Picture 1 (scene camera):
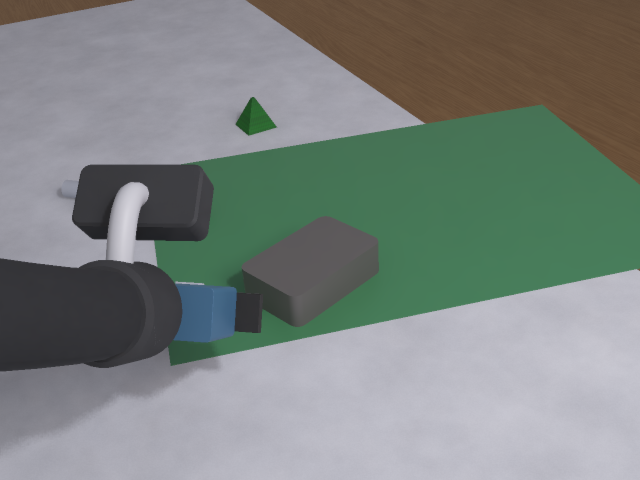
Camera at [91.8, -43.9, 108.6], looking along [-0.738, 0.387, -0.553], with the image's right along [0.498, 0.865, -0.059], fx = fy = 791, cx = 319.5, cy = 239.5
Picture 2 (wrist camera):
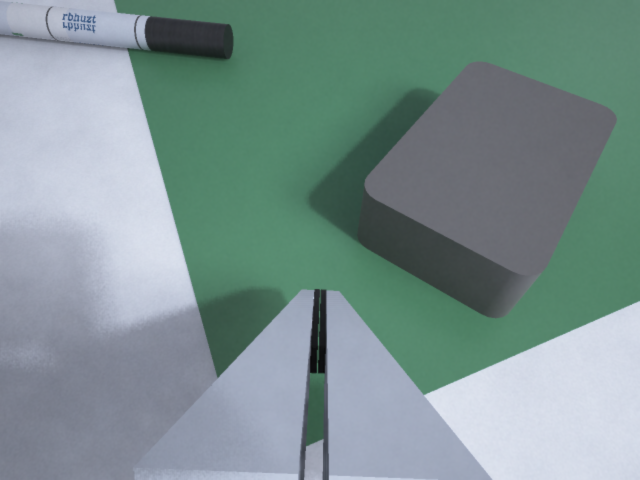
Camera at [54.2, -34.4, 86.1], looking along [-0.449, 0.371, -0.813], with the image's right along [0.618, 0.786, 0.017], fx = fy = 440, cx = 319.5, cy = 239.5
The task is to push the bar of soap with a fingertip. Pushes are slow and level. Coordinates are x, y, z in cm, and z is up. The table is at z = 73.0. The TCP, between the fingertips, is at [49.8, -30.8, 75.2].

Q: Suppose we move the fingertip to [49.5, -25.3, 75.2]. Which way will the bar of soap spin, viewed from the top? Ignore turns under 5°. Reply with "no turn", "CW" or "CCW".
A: no turn

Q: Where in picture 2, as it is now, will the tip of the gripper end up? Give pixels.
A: [445, 200]

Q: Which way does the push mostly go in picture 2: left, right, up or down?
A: right

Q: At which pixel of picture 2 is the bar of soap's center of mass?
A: [486, 174]
